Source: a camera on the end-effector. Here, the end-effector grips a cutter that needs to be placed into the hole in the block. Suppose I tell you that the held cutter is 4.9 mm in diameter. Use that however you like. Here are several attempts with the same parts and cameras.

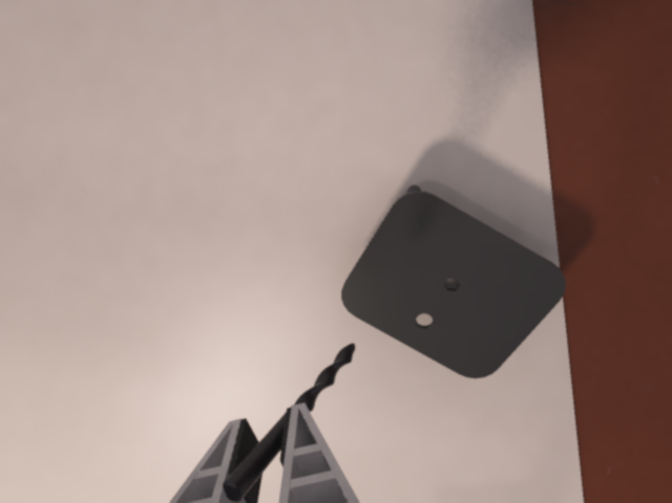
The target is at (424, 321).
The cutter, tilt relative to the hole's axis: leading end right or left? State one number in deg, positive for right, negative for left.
15.8
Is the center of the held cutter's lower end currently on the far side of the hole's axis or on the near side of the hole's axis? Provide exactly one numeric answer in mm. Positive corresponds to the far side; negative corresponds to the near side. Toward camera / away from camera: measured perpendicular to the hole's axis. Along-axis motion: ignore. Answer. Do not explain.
-4
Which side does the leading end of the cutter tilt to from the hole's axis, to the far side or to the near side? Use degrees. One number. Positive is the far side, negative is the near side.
3.2
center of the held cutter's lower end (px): (351, 349)

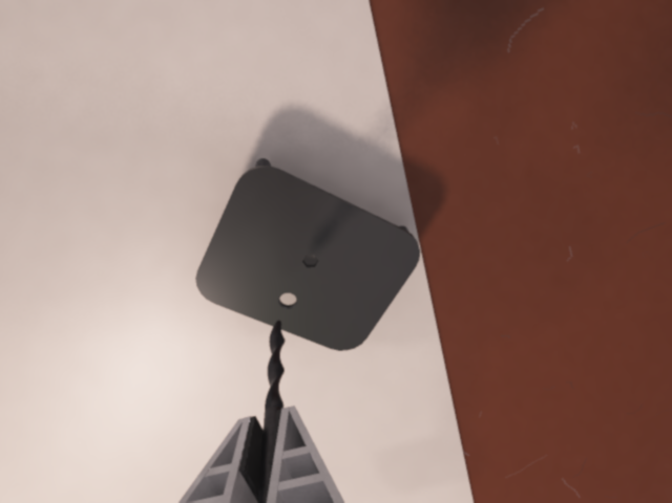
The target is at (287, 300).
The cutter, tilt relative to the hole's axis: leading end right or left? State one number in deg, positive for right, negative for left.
-3.0
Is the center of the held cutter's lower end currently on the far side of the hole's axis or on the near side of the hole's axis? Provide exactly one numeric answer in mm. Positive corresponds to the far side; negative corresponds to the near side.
-3
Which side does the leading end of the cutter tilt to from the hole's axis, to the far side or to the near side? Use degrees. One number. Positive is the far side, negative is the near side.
-2.5
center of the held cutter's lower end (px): (277, 326)

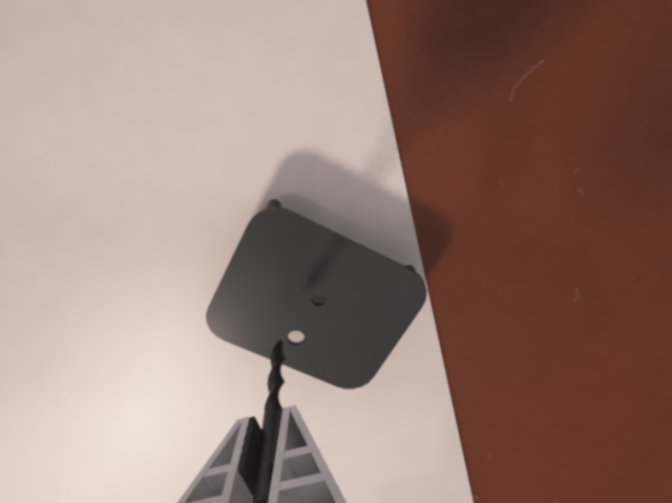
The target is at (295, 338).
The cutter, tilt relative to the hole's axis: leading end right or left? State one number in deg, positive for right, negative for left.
-2.3
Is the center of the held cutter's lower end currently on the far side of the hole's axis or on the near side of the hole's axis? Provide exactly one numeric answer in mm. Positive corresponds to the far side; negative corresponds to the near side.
-6
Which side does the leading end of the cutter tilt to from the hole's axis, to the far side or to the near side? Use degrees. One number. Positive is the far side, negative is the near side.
5.4
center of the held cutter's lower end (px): (279, 346)

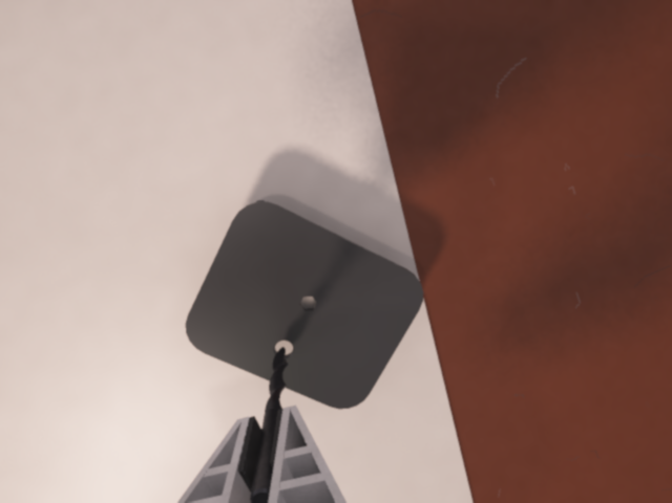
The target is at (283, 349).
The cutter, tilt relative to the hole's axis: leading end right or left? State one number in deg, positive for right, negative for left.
0.0
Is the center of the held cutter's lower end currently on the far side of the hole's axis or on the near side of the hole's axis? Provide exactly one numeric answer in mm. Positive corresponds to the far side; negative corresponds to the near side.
0
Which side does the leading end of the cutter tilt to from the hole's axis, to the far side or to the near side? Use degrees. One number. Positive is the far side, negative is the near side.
0.0
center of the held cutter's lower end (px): (281, 353)

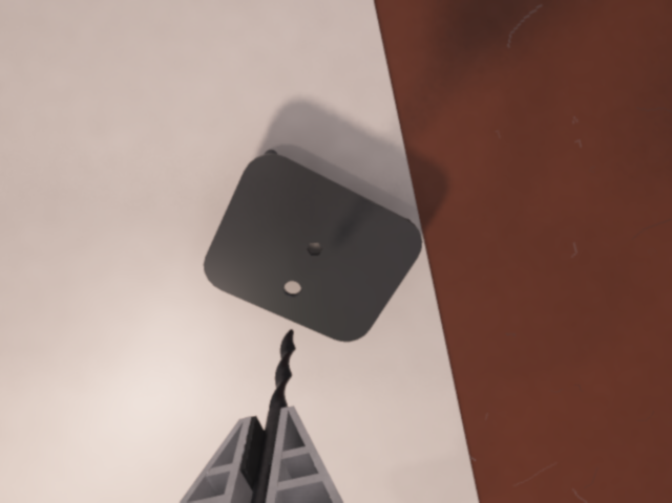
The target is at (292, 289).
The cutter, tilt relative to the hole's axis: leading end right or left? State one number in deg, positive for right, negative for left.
0.0
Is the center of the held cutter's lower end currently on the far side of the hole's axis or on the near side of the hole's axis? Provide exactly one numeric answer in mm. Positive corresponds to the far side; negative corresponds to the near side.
3
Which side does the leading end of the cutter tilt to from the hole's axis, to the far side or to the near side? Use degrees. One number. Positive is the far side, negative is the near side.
0.0
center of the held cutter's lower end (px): (290, 335)

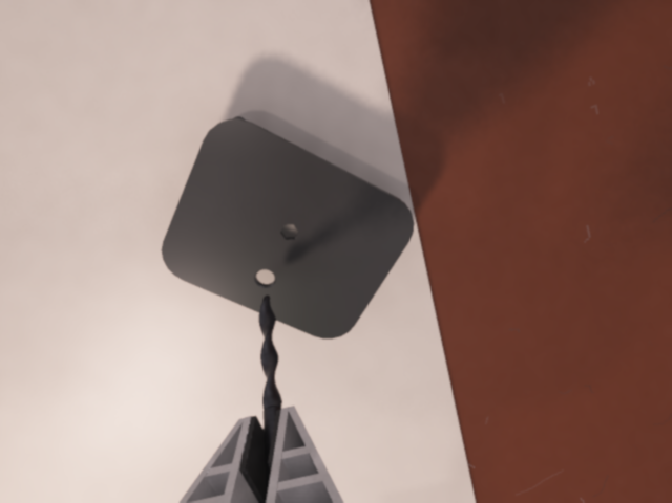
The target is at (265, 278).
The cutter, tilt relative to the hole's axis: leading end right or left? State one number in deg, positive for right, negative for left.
-15.0
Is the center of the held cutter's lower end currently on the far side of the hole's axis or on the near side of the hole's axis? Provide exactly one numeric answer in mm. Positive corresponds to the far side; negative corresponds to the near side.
1
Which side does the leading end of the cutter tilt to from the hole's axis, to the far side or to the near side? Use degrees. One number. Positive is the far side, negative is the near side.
-20.2
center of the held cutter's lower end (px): (266, 299)

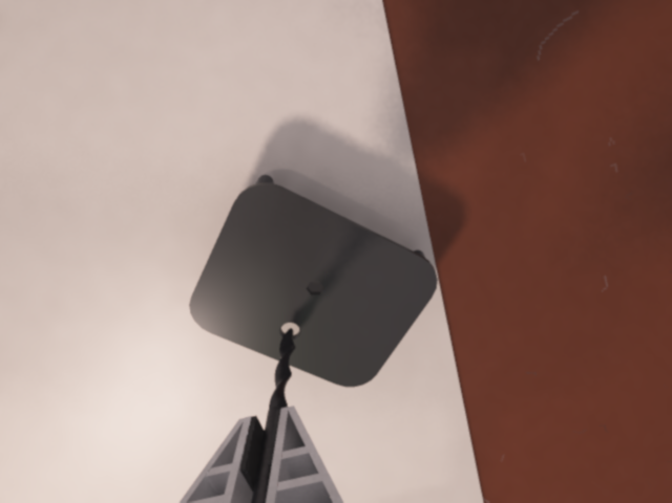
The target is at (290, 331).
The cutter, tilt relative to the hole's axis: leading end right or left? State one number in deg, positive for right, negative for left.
0.0
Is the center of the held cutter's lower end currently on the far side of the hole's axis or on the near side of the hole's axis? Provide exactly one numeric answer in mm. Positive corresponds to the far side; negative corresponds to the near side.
0
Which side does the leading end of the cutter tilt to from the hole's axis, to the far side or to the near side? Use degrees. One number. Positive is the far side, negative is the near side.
0.0
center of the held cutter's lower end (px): (289, 334)

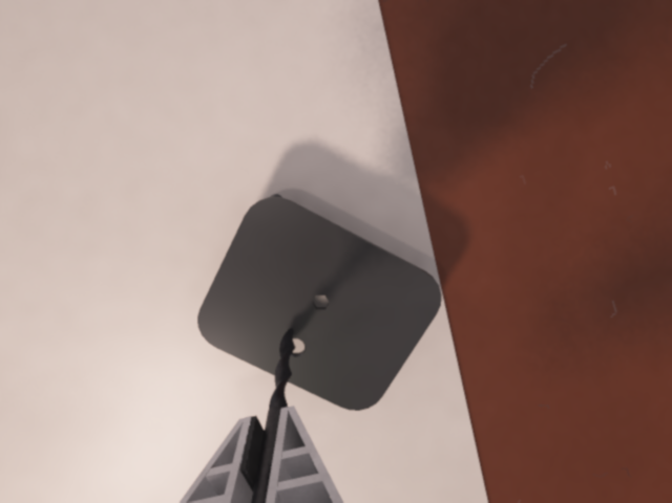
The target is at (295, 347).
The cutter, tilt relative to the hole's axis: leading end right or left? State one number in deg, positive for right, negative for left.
-4.3
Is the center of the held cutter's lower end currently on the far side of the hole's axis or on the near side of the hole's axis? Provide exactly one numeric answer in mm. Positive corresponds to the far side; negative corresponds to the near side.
-4
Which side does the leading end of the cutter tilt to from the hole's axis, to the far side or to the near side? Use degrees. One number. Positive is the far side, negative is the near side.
-7.5
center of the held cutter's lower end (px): (289, 334)
